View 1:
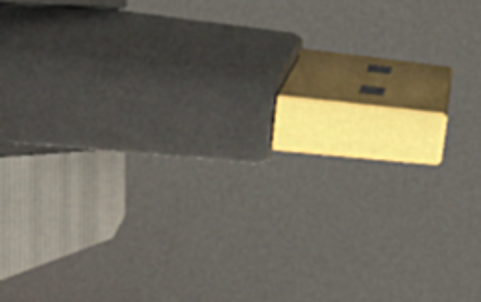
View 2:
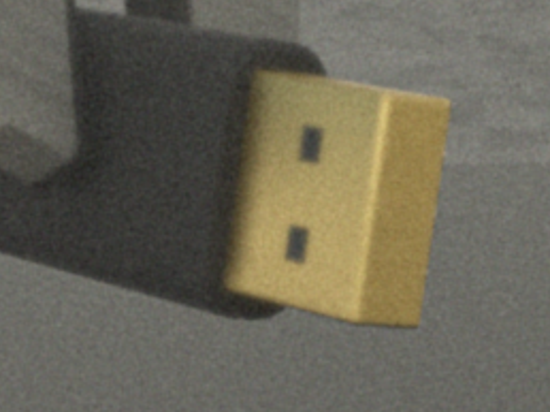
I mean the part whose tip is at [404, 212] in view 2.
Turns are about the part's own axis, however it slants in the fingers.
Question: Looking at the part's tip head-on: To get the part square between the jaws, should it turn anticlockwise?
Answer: no
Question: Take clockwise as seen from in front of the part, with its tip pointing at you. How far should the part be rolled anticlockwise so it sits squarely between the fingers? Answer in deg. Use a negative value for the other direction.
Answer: -19
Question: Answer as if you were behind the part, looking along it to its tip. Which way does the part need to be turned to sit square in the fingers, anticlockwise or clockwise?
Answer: anticlockwise
